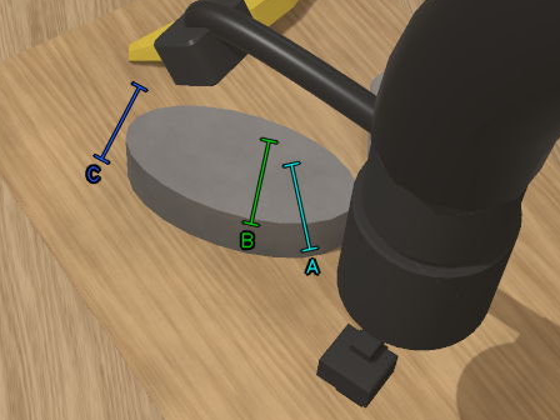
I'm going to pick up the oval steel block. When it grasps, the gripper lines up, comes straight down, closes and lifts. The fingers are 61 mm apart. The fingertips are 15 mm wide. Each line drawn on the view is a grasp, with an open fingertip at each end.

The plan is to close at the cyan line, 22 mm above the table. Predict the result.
A finger hits the oval steel block on the way in.
